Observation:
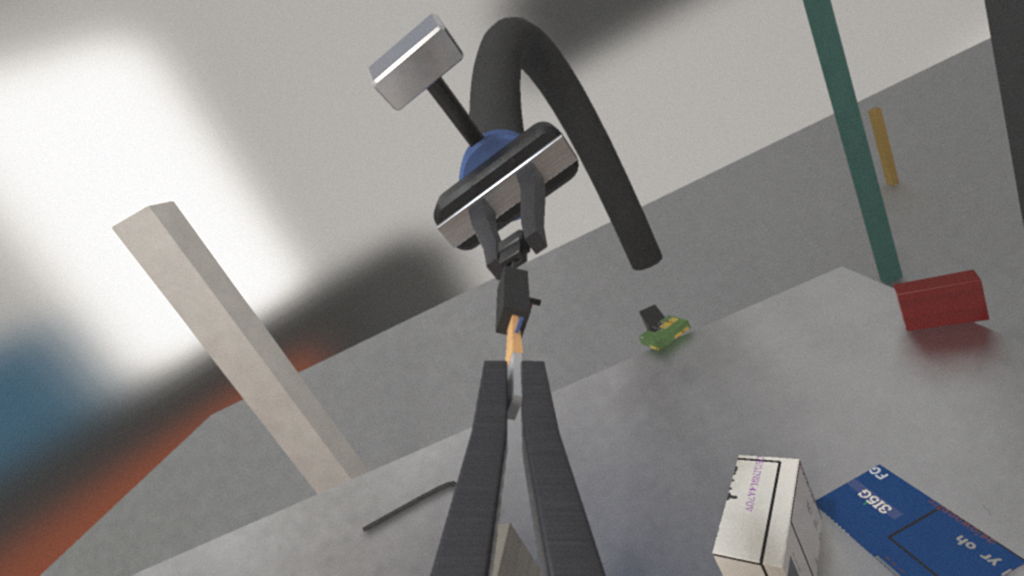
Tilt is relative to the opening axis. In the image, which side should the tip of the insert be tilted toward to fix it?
Right
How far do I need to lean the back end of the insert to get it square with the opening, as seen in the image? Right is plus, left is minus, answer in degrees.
-2°
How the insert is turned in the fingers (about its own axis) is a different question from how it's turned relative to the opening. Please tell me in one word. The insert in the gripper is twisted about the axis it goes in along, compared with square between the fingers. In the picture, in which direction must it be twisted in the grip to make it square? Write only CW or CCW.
CCW
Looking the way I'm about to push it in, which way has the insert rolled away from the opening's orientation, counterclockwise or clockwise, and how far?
Counterclockwise, 39°.
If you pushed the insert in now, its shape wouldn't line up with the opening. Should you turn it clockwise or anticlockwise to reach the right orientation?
Turn it clockwise.
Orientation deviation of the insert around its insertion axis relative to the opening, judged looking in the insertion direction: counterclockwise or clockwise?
counterclockwise
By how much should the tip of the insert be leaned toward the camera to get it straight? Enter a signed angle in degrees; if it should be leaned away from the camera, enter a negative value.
-2°
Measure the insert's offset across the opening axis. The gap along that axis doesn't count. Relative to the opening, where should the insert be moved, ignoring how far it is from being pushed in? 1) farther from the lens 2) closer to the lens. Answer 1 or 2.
1
